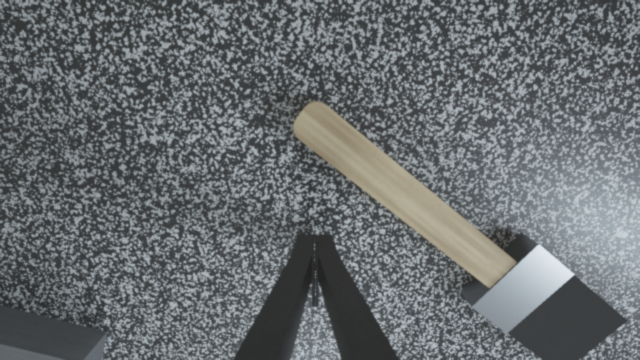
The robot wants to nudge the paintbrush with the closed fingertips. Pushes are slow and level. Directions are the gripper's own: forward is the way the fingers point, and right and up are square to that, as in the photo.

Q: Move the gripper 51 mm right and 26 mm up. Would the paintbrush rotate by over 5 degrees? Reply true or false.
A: true
